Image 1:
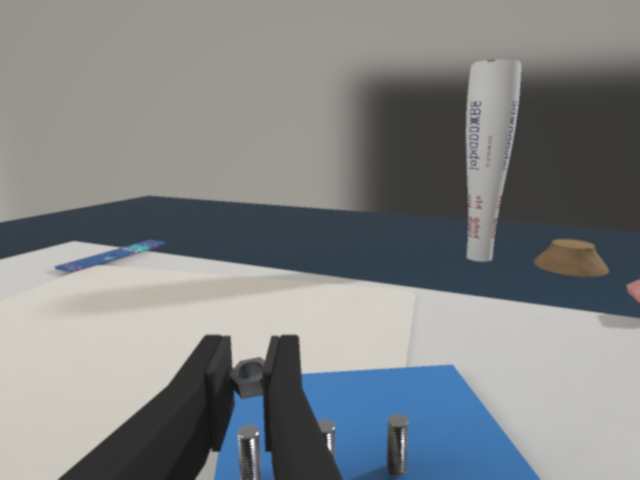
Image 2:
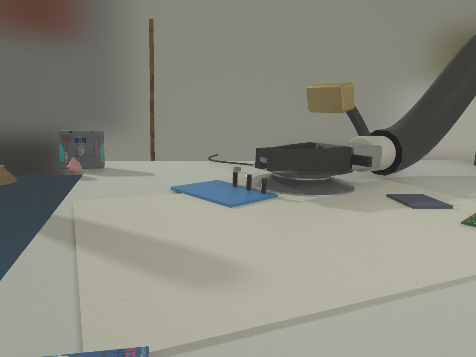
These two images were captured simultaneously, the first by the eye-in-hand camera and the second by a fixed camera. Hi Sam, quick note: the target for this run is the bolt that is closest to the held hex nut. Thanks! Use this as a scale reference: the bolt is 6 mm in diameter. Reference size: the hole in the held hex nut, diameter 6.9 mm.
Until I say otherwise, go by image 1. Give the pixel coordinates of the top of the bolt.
[248, 430]
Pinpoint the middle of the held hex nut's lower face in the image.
[253, 385]
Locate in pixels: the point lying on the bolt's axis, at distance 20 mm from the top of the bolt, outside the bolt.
[245, 365]
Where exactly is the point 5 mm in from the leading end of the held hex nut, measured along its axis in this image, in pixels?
[249, 370]
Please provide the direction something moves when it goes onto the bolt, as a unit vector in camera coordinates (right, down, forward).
[0.00, 0.97, 0.24]
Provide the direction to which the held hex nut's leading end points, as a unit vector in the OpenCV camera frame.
[0.14, 0.91, 0.38]
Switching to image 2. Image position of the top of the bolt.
[264, 177]
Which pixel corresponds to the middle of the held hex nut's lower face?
[264, 162]
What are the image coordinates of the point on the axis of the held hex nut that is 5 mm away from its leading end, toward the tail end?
[265, 157]
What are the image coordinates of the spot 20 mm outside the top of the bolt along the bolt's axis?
[265, 157]
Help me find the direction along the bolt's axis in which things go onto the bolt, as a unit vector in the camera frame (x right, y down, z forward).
[-0.03, 0.98, 0.19]
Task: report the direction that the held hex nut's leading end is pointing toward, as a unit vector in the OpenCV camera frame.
[-0.24, 0.95, 0.20]
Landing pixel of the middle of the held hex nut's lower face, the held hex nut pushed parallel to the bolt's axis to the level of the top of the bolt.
[263, 176]
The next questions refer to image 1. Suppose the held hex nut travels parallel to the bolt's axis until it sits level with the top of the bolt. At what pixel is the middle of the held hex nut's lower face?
[255, 434]
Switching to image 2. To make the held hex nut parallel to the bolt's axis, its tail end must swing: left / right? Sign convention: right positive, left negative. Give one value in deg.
-12
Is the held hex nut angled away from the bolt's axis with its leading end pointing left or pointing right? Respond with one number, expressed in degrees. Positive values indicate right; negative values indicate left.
-12
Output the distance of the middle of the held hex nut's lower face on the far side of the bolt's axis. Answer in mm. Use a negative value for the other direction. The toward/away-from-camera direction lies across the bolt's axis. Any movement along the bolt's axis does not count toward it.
3
